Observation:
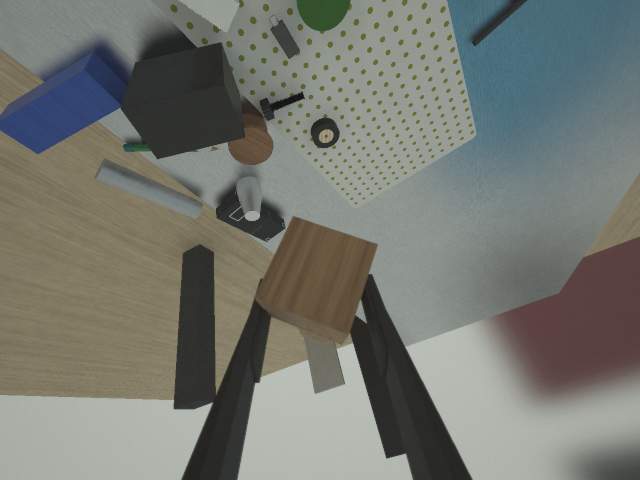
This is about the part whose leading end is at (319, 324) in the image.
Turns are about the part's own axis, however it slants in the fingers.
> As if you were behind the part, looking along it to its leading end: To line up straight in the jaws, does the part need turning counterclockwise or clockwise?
counterclockwise
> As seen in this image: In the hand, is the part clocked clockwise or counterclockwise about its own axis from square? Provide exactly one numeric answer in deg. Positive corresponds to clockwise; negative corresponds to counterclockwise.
23
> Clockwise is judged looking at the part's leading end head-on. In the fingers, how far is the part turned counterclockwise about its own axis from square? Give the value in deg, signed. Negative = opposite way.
23
